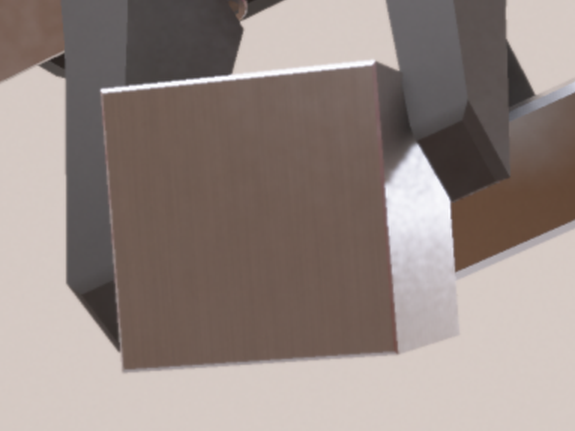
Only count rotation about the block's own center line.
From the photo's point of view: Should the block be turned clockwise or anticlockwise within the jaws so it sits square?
anticlockwise
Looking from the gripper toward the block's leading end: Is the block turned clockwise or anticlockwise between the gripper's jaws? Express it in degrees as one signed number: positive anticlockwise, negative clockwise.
19
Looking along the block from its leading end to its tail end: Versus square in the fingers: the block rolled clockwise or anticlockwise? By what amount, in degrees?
19° clockwise
